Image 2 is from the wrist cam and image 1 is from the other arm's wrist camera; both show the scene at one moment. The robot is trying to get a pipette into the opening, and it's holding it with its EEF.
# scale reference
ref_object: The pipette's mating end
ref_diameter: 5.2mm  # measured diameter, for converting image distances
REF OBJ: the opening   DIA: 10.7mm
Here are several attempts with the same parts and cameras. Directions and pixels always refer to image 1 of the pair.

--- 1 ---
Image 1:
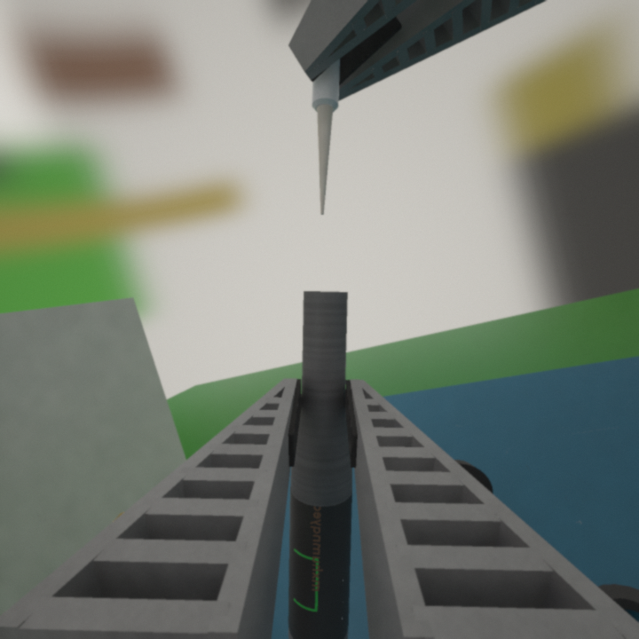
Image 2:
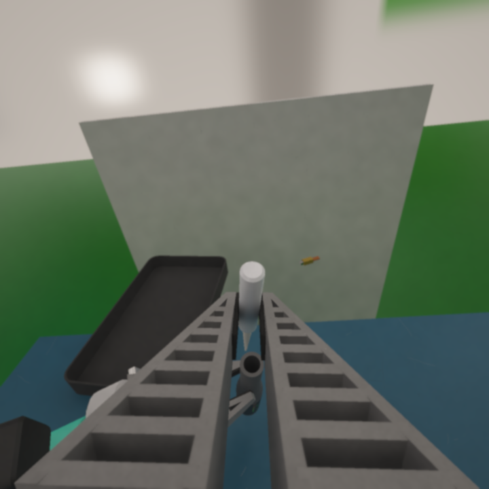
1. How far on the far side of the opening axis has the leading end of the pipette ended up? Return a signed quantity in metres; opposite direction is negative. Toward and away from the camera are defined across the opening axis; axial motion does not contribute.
-0.004
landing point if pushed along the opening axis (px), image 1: [320, 291]
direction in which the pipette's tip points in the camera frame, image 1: [-0.03, 1.00, 0.05]
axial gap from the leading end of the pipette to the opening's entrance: 0.025 m

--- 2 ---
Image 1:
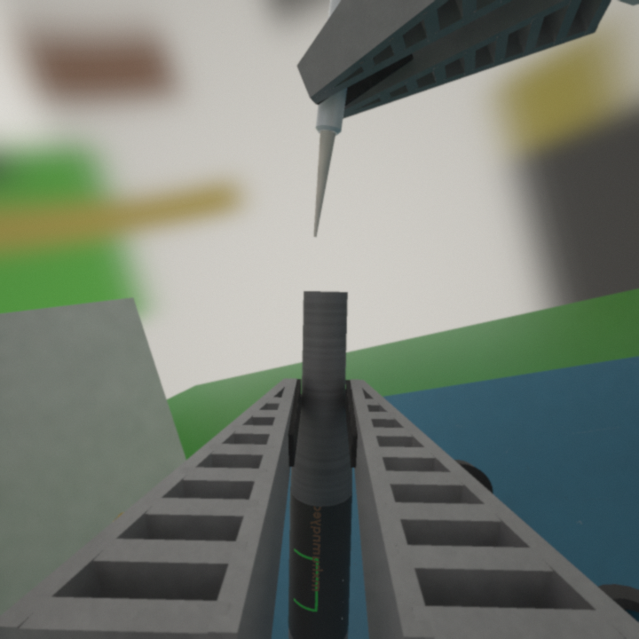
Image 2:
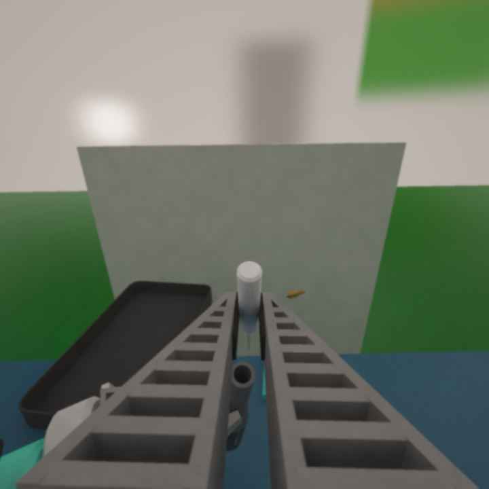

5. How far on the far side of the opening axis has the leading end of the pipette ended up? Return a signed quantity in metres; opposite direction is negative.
0.003
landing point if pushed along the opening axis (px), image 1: [313, 291]
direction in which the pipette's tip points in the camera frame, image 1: [-0.13, 0.97, 0.23]
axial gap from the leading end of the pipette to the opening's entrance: 0.019 m

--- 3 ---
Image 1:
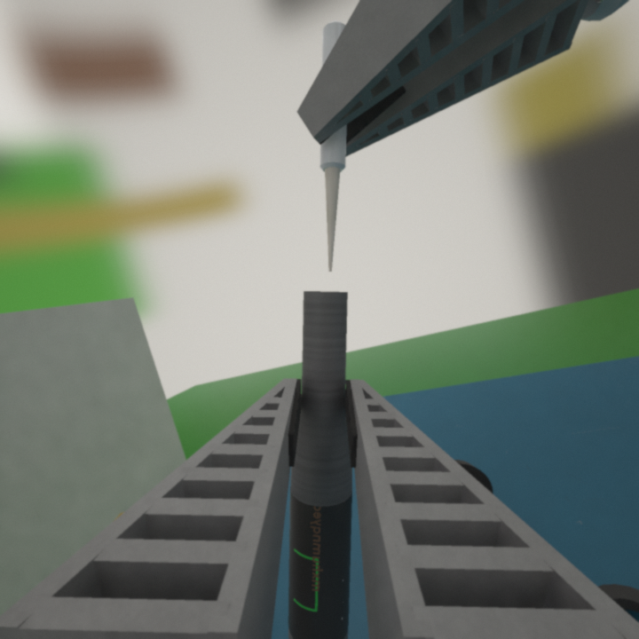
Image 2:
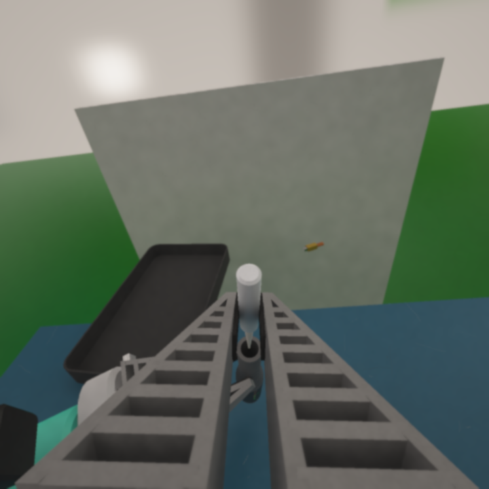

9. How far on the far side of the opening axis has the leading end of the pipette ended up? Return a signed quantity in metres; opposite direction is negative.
-0.001
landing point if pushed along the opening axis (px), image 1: [329, 291]
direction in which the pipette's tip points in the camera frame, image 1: [-0.02, 1.00, 0.07]
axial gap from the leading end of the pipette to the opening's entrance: 0.007 m

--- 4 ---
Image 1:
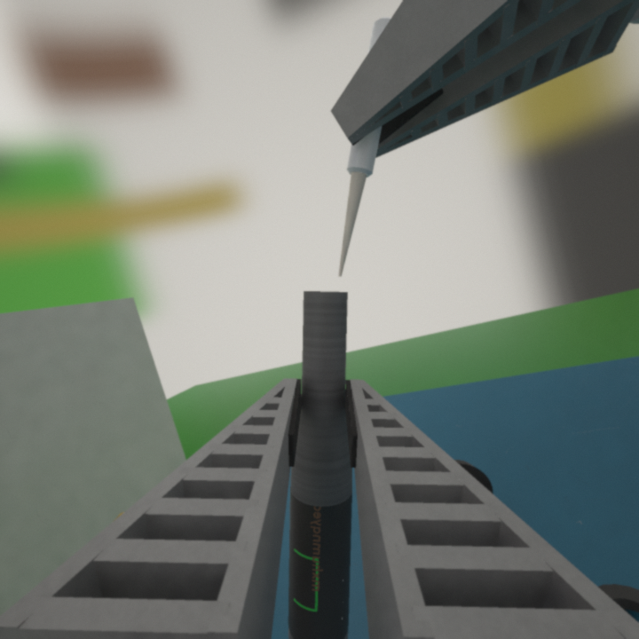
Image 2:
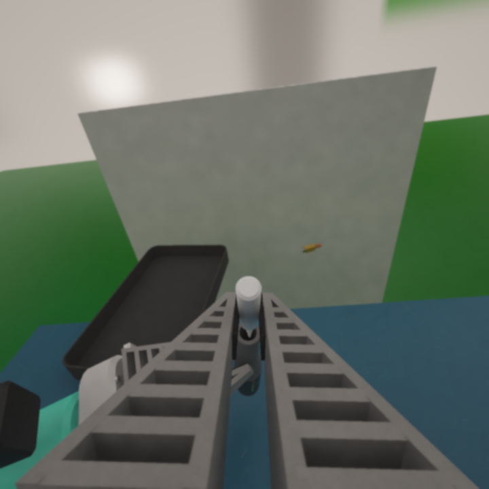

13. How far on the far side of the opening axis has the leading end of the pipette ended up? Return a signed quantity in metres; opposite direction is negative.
-0.001
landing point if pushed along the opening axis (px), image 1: [339, 291]
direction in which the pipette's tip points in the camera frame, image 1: [-0.18, 0.97, 0.14]
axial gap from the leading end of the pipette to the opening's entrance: 0.005 m
